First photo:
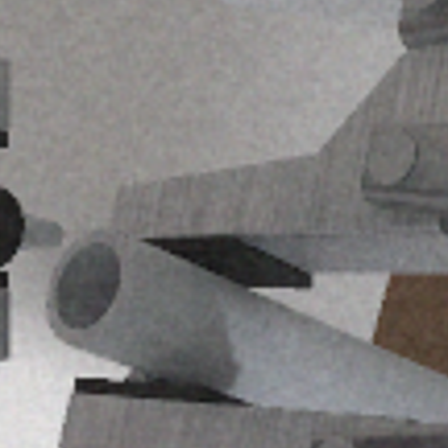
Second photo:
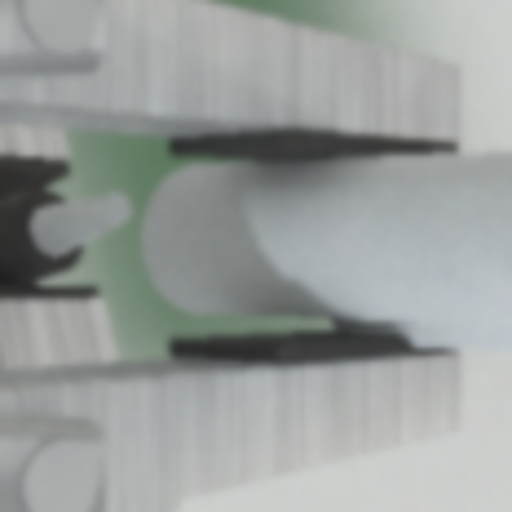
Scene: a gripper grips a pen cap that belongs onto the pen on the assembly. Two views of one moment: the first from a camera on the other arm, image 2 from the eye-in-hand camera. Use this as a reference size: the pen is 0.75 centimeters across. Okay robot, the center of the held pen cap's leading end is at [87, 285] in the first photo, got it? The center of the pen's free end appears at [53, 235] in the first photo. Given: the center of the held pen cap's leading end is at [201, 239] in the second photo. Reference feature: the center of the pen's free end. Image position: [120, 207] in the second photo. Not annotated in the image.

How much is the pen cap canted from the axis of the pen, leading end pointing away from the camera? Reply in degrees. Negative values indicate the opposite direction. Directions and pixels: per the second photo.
+12
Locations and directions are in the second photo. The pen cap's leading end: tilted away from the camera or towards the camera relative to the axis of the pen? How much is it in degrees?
away, 12°
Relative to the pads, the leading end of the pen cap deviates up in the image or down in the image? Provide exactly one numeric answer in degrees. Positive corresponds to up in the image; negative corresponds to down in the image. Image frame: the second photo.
0
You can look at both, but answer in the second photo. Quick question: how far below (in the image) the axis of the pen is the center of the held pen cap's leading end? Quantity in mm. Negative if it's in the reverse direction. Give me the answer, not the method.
+4.1
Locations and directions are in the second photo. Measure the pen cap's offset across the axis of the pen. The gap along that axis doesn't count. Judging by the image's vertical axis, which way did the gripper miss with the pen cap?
Down
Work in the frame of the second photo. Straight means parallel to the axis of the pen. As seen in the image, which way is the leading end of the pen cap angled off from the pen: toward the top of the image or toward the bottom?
top
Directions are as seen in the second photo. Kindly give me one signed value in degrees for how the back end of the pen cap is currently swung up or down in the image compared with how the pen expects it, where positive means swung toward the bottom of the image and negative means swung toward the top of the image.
+11°
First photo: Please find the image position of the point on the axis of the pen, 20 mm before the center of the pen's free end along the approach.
[194, 251]
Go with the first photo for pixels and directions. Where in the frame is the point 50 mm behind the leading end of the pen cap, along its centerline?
[417, 418]
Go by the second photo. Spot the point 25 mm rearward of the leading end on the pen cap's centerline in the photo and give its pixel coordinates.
[451, 238]
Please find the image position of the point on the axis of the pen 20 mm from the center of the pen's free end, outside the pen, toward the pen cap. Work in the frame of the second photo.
[327, 136]
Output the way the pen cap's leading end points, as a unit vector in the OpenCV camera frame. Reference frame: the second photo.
[-0.82, 0.00, 0.58]
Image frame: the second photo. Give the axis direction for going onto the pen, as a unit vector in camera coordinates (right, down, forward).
[-0.87, 0.23, 0.43]
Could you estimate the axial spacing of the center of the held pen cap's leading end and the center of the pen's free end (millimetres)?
6.2 mm
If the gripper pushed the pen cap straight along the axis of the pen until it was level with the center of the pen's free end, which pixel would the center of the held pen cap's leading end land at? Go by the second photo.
[139, 258]
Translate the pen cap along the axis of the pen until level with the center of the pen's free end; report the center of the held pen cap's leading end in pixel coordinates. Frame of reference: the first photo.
[40, 281]
